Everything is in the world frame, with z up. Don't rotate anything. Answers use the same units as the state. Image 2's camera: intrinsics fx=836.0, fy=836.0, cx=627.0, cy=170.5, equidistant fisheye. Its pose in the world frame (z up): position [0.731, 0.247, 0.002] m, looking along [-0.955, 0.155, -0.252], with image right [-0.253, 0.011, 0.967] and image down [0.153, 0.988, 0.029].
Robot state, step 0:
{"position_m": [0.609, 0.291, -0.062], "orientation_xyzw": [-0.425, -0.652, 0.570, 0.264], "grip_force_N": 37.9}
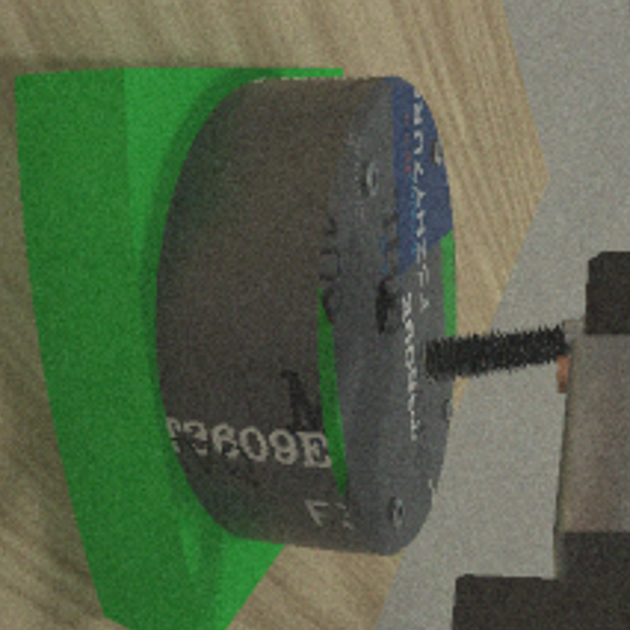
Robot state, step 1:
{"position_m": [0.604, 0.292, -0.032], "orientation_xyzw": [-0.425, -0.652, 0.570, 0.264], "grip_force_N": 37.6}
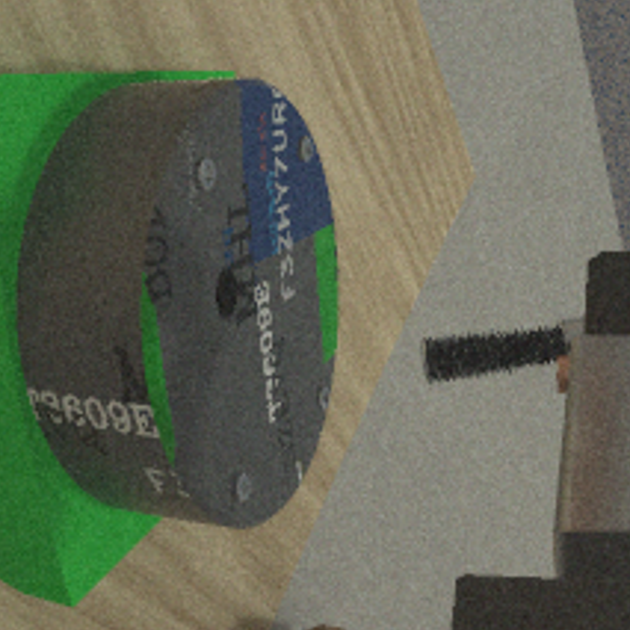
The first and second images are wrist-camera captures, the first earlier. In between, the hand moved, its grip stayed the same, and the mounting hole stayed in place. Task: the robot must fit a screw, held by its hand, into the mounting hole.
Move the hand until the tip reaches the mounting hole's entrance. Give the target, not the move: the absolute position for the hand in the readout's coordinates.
[0.604, 0.285, -0.073]
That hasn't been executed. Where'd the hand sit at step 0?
[0.609, 0.291, -0.062]
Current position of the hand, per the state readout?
[0.604, 0.292, -0.032]
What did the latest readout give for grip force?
37.6 N
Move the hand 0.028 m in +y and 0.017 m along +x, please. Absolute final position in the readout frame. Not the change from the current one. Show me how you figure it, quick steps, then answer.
Now at [0.604, 0.292, -0.032]
Move by [0.017, 0.028, 0.000]
x: 0.604 + 0.017 = 0.621
y: 0.292 + 0.028 = 0.320
z: -0.032 + 0.000 = -0.032
Final answer: [0.621, 0.320, -0.032]
